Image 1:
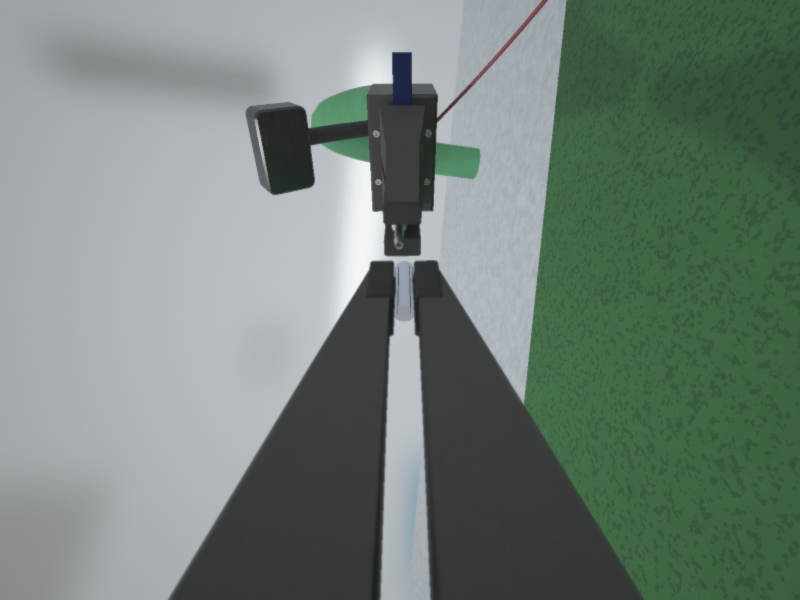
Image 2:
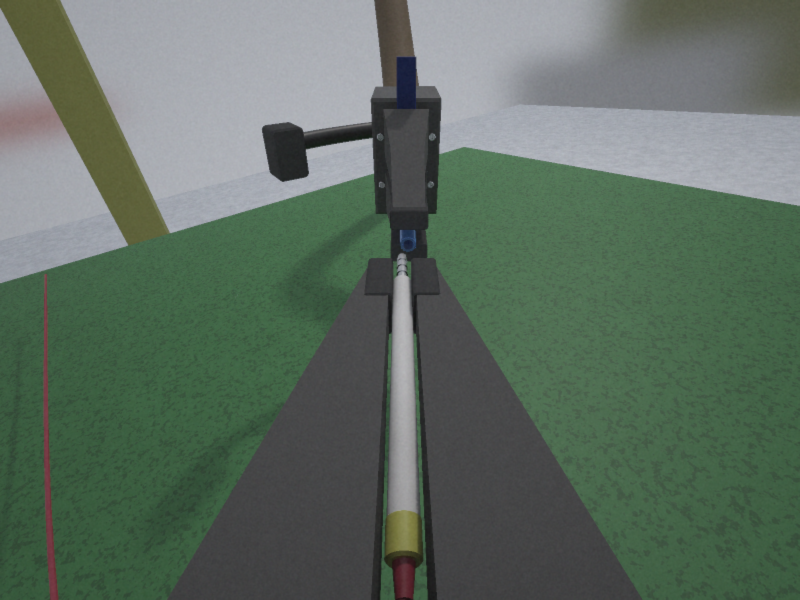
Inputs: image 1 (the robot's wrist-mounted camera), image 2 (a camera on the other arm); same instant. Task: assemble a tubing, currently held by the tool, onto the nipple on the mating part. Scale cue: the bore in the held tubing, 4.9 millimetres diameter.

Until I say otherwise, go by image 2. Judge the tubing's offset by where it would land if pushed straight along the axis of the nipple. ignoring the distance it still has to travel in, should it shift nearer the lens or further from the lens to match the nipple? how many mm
nearer the lens, 2.3 mm
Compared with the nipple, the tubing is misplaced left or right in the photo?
Right
